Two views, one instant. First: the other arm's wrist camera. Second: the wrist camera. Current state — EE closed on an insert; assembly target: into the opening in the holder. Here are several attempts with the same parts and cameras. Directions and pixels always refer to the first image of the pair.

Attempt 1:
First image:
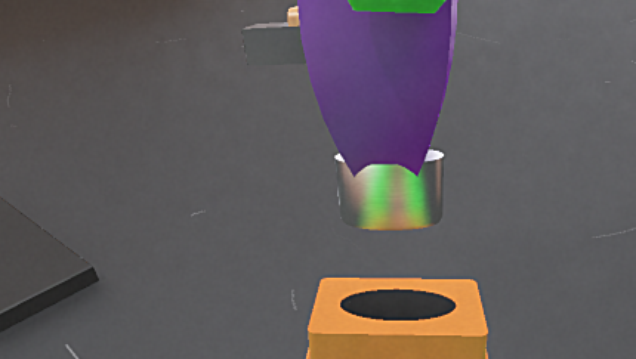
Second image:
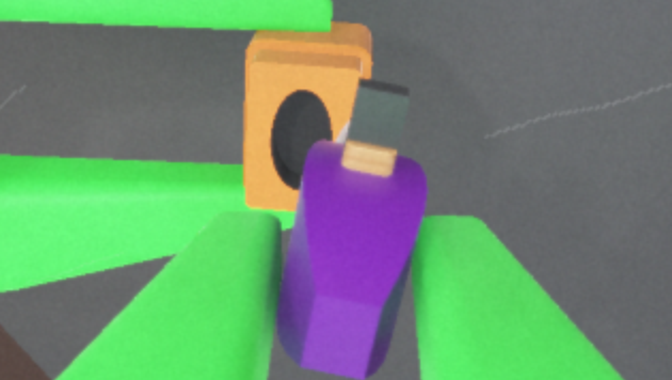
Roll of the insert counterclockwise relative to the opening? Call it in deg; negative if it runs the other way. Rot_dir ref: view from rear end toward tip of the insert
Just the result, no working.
-7

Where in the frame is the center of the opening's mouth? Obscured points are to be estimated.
(397, 304)

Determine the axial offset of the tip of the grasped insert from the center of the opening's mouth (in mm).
10

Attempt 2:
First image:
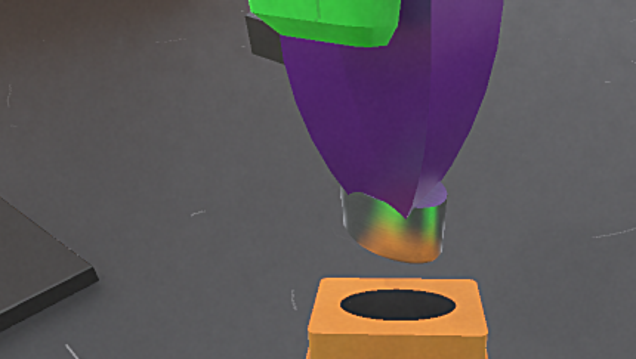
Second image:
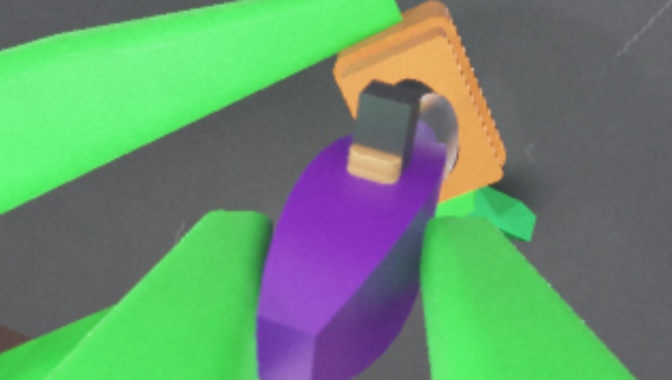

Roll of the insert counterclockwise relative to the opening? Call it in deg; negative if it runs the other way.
-33

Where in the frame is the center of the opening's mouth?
(397, 304)

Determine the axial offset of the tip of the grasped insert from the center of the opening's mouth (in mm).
10
